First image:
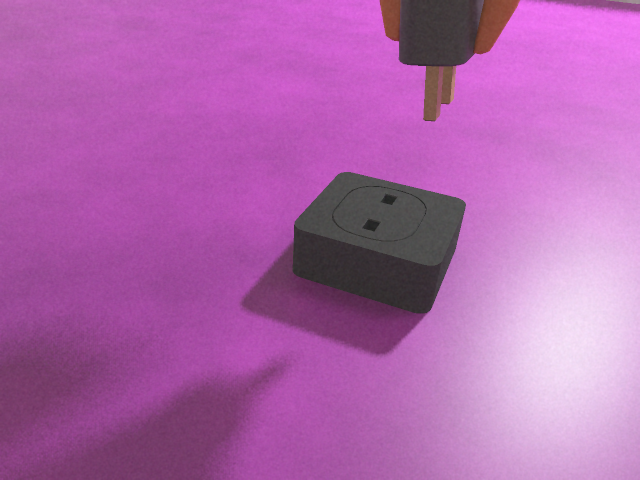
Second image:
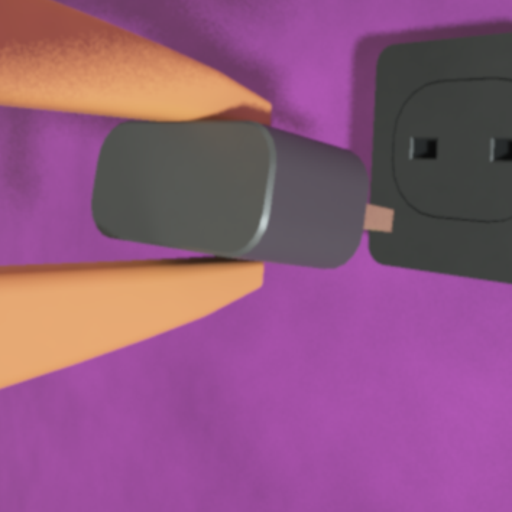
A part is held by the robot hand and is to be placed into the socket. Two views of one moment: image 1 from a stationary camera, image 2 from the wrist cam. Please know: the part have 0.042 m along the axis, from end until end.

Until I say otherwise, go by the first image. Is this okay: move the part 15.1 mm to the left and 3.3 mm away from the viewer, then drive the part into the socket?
No. Swing the part's back end 6° to the right and 5° toward the viewer, pivoting on its leading end. Then make that move, and slide it straight in.

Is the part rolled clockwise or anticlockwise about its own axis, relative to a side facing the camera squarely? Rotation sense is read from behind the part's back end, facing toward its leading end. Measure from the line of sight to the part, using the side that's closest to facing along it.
Clockwise
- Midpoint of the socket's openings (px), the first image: (380, 211)
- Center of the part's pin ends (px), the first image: (439, 110)
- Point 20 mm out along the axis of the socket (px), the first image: (386, 164)
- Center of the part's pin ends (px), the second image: (332, 215)
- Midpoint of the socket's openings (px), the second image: (463, 149)
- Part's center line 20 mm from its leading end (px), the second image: (263, 201)
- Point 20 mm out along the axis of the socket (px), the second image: (411, 143)
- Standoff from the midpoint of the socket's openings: 44.0 mm
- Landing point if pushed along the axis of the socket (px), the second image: (459, 215)
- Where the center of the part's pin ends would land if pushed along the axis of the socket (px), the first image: (418, 221)
